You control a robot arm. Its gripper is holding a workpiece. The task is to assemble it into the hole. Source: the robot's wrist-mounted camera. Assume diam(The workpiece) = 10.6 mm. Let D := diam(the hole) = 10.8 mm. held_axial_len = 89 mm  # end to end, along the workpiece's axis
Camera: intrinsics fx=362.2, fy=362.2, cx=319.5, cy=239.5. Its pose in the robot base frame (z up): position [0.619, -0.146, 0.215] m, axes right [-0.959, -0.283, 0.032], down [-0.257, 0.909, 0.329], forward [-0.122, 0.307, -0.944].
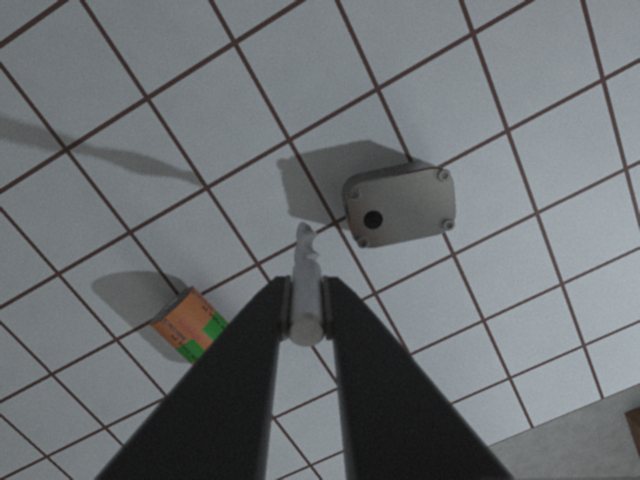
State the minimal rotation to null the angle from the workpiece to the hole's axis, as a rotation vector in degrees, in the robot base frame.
[0, 0, 0]
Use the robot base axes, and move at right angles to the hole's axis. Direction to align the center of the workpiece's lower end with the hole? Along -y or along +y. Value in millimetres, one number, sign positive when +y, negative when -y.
-10.1
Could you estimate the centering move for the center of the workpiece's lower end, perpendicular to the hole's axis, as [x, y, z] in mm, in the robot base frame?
[-34.3, -10.1, 0.0]
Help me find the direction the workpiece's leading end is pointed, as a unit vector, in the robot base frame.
[0.00, 0.00, -1.00]
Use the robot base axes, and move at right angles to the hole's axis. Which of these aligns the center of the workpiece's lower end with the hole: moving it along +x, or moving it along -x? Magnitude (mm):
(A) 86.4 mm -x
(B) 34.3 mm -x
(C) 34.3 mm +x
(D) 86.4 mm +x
B
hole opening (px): (373, 219)
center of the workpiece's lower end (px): (307, 230)
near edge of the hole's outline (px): (370, 210)
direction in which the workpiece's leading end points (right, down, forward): [-0.03, -0.33, 0.94]
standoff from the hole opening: 17.3 mm
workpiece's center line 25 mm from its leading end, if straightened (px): (307, 247)
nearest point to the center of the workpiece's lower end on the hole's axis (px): (379, 229)
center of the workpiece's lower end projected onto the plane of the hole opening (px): (307, 220)
